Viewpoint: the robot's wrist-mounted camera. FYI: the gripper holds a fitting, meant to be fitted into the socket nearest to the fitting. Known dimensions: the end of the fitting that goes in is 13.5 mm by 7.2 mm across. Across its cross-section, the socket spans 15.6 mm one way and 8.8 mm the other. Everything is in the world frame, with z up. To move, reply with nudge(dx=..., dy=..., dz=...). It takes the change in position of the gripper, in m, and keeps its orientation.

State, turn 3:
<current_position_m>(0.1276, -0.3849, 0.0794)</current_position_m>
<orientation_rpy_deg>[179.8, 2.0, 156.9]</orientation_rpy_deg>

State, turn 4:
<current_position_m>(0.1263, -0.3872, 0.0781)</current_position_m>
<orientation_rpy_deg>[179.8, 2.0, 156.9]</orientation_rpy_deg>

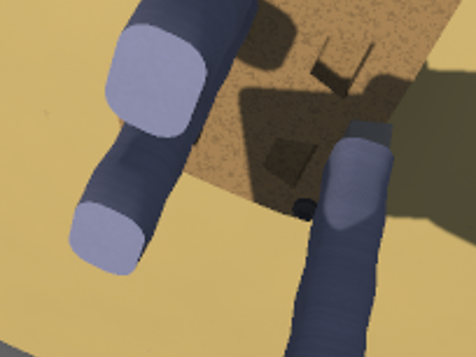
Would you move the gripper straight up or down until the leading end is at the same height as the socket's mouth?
nudge(dx=0.0000, dy=0.0000, dz=-0.0151)
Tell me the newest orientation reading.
[179.8, 2.0, 156.9]
